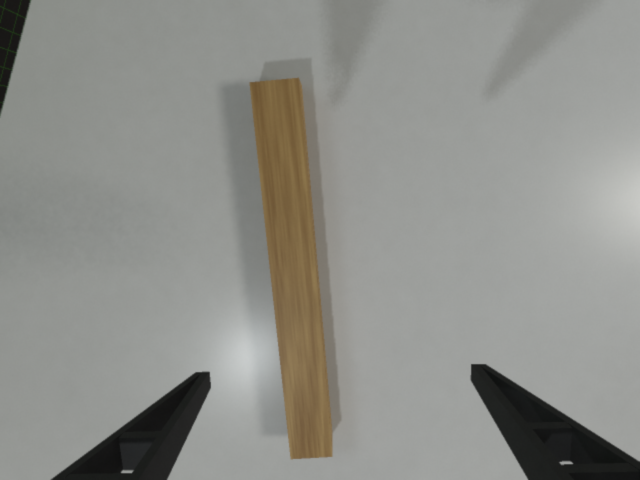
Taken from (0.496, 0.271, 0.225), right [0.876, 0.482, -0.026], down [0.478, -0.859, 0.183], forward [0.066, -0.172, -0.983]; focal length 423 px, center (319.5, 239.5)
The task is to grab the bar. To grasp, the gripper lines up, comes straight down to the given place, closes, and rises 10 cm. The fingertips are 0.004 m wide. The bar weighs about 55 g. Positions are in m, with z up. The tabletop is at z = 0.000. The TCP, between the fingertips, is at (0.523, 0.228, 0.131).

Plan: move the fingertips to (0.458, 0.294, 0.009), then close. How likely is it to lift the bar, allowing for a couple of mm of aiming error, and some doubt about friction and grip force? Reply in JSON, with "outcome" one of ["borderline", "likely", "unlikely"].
{"outcome": "borderline"}

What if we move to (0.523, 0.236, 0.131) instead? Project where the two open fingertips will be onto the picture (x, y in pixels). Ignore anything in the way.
(226, 349) and (491, 342)
